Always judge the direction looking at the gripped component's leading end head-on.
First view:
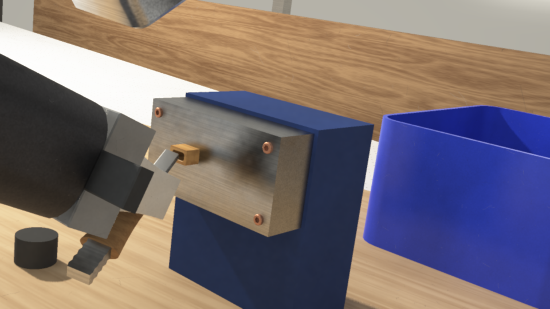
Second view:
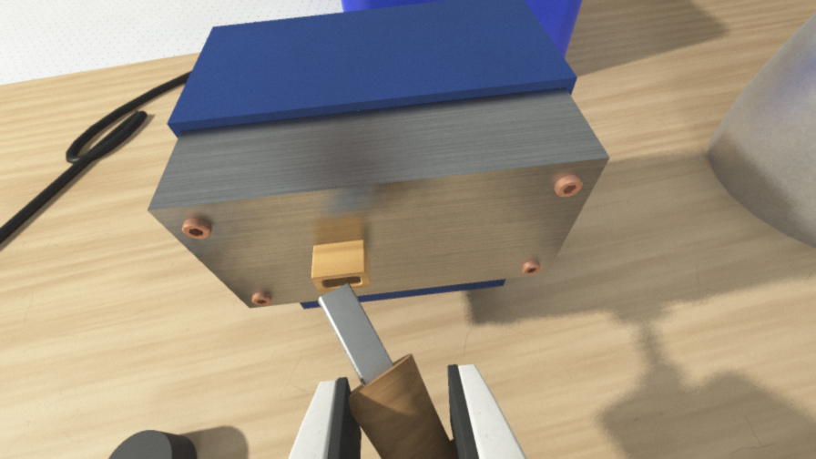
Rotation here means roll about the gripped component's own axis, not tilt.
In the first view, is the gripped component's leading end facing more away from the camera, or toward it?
Away

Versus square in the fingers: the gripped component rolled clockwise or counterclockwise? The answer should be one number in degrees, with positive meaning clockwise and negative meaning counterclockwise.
-23
